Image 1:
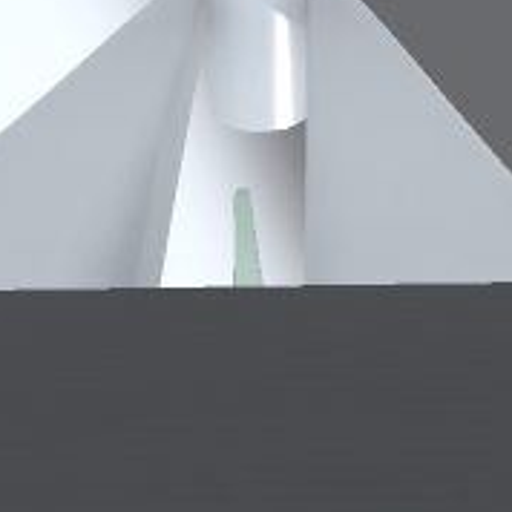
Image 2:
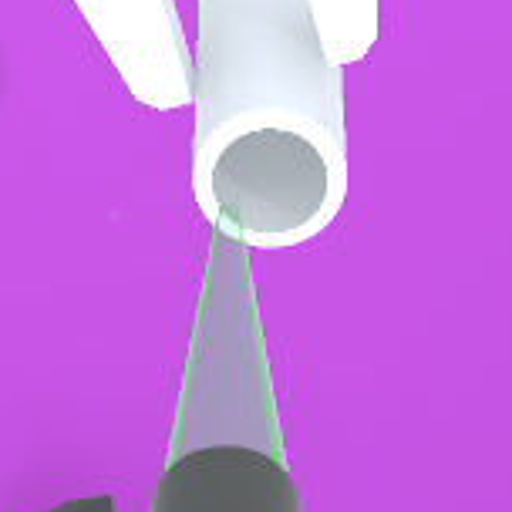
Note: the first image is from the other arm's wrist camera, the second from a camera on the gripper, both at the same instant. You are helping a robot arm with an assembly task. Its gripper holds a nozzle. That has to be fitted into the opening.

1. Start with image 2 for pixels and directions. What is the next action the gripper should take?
Tilt the nozzle's back end 5° further from the camera, pivoting on its tip. Shift the nozzle 3.4 mm to the right and 2.4 mm further from the camera. Then guide it straight in.
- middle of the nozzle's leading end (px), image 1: (242, 191)
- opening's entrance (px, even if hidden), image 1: (261, 109)
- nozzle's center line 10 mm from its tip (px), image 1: (246, 263)
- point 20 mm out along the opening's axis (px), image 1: (266, 247)
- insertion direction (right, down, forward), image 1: [-0.02, -0.93, -0.37]
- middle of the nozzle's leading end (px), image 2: (228, 213)
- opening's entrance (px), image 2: (270, 181)
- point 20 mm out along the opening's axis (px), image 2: (271, 305)
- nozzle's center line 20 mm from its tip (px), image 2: (227, 324)
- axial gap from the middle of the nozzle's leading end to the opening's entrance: 9.7 mm
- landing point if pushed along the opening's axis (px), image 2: (229, 155)
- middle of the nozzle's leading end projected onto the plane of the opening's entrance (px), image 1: (239, 121)
